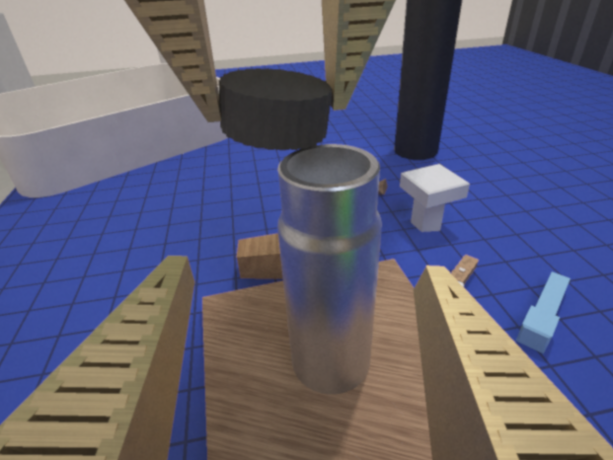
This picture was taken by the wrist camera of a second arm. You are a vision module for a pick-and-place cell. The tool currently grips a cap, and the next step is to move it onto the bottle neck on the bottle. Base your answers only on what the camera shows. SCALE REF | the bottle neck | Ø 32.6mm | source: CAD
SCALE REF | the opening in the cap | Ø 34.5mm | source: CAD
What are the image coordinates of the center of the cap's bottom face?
(274, 128)

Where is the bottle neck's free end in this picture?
(328, 163)

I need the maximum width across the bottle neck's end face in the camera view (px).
98 px

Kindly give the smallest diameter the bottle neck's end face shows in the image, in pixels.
43 px

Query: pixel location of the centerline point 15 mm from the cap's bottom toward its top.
(276, 86)

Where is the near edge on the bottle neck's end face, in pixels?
(333, 187)

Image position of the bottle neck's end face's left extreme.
(279, 166)

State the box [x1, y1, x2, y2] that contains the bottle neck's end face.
[280, 144, 378, 187]

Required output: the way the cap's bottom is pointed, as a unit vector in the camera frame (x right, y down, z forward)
[-0.09, 0.82, 0.57]

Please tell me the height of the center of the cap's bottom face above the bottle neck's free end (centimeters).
0.40 cm

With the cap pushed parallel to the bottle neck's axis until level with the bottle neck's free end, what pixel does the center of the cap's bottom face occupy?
(275, 138)

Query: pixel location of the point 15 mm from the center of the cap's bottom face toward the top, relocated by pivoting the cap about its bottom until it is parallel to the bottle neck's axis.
(270, 86)

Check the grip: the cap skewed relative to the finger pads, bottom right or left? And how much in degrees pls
Left, 8 degrees

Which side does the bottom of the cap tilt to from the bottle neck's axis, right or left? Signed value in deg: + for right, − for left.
-8

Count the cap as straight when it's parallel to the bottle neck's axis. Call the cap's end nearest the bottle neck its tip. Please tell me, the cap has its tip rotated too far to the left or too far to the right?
Too far to the left.

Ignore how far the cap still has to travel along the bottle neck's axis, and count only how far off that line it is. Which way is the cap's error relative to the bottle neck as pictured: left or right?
Left

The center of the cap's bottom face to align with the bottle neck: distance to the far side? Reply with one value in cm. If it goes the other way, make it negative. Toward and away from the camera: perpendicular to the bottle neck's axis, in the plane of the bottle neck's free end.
-2.31

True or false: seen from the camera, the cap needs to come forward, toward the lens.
True
